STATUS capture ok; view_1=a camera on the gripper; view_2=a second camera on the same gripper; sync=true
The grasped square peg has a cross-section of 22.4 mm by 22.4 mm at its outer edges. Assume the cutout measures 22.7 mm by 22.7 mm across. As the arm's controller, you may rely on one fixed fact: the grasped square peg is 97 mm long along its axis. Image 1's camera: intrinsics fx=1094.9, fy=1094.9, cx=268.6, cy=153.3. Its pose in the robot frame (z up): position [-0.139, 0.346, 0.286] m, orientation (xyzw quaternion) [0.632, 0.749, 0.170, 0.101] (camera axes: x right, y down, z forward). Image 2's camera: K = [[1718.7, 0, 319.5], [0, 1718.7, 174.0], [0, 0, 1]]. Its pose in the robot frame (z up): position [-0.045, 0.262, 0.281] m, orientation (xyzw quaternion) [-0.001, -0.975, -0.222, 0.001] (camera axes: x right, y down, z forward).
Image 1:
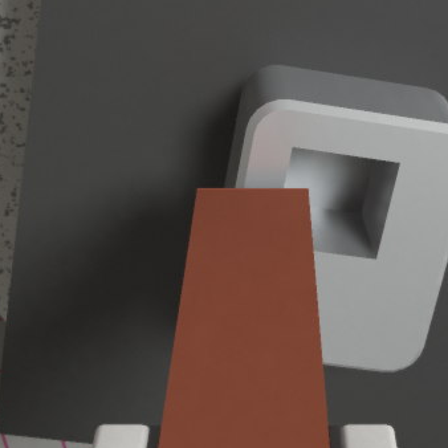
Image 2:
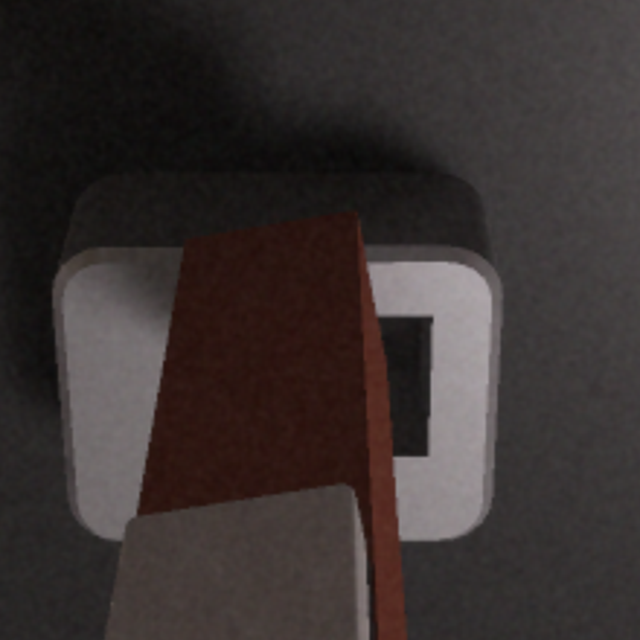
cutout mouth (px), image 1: (335, 204)
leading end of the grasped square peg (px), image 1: (253, 238)
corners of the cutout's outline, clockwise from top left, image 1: (292, 146), (400, 162), (376, 259), (272, 245)
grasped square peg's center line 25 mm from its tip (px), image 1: (251, 299)
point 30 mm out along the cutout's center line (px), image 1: (354, 274)
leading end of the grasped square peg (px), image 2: (287, 301)
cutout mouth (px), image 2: (348, 387)
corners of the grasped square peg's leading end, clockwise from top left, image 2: (185, 239), (356, 209), (386, 362), (220, 389)
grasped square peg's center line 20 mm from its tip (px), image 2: (284, 375)
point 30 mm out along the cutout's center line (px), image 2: (351, 522)
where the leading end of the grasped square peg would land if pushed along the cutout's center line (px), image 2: (287, 284)
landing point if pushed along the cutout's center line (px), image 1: (252, 228)
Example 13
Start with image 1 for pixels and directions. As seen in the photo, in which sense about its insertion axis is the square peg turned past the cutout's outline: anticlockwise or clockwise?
anticlockwise
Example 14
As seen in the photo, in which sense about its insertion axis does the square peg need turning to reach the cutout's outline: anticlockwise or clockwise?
clockwise
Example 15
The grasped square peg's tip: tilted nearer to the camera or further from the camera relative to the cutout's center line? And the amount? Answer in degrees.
1.2° further
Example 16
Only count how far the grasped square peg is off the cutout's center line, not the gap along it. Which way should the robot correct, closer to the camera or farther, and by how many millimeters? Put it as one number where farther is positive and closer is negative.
-1.8 mm
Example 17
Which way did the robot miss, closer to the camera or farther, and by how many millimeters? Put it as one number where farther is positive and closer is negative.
+1.8 mm
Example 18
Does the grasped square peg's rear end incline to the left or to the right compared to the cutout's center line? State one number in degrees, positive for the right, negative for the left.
-3.5
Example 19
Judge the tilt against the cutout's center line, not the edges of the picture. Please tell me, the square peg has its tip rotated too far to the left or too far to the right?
Too far to the right.
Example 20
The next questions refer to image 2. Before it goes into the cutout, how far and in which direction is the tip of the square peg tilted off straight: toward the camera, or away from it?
3.7° away from the camera
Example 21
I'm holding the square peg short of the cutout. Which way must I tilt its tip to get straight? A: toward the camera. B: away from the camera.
A
